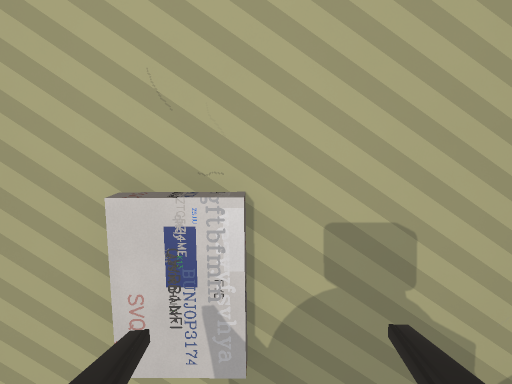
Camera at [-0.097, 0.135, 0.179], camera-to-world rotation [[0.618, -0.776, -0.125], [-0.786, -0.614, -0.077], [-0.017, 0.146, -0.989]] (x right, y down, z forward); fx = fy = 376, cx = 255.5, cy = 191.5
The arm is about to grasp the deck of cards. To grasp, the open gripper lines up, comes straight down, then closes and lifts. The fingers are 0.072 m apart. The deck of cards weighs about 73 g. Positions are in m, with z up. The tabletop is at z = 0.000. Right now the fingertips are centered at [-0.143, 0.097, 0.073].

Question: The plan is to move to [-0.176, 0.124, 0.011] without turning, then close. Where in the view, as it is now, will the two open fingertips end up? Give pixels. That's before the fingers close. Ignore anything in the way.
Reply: [101, 285] and [253, 281]

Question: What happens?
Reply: It's held firmly, and lifts cleanly.

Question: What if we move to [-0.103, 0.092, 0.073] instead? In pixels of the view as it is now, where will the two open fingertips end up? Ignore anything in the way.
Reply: [244, 247] and [493, 241]

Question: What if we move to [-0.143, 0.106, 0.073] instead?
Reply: [128, 319] and [367, 314]

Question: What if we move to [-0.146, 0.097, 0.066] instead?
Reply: [150, 331] and [373, 326]

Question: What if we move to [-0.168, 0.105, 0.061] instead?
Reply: [98, 357] and [308, 353]
